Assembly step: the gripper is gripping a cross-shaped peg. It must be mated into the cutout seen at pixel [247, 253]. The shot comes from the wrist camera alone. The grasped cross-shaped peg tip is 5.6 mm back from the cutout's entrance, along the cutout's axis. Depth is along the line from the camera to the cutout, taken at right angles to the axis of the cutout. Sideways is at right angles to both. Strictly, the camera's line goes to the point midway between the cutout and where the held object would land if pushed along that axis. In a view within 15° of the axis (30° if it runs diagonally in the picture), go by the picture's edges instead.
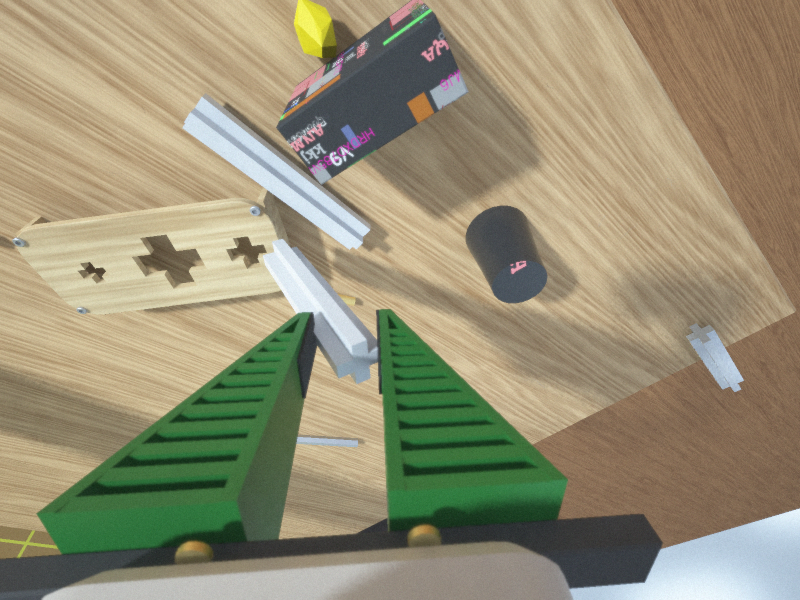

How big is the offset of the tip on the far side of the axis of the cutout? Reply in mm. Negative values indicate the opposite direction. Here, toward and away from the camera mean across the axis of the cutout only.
-9.2
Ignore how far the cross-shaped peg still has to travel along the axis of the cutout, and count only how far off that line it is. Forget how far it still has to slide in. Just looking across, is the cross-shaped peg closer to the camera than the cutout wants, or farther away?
closer
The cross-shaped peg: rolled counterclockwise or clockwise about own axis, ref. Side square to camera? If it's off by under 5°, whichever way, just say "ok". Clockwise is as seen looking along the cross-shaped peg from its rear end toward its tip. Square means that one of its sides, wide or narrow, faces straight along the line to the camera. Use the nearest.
Clockwise
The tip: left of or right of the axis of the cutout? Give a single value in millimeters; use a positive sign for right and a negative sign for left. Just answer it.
14.9
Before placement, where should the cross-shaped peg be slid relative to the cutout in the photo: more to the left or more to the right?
It should be slid more to the left.
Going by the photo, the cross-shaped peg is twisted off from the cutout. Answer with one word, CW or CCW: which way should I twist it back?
CCW
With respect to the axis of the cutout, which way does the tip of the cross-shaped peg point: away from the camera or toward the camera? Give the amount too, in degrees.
Away, 21°
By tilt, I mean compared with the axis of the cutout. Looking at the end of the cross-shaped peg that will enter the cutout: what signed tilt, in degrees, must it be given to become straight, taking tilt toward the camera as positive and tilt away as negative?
21°
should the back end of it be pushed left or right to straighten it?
left
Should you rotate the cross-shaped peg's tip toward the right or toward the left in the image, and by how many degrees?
Toward the right, 20°
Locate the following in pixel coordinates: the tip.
(280, 255)
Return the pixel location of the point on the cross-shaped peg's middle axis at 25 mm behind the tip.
(297, 277)
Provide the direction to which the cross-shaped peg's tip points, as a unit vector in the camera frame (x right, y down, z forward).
[-0.51, -0.46, 0.73]
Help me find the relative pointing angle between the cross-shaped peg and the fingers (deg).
27°
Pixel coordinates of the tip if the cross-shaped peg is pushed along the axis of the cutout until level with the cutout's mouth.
(282, 248)
